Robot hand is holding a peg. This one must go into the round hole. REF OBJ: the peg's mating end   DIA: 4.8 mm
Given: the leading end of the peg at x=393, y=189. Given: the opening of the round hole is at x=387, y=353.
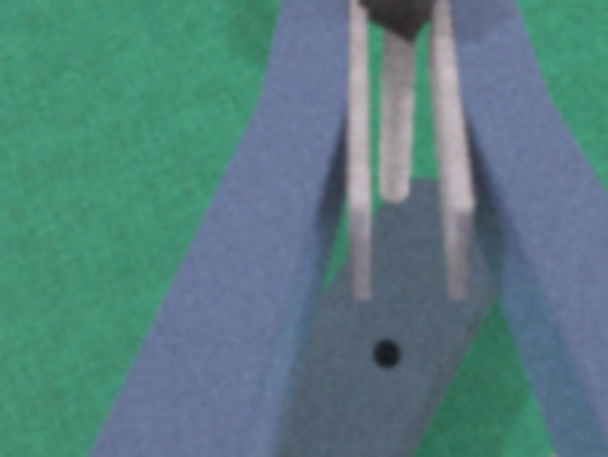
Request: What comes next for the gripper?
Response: It's lined up and straight, so push it straight in.

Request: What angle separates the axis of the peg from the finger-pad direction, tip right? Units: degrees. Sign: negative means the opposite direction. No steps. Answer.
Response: 0
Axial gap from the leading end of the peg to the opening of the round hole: 62.6 mm
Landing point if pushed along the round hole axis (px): x=388, y=353
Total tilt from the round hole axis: 0°
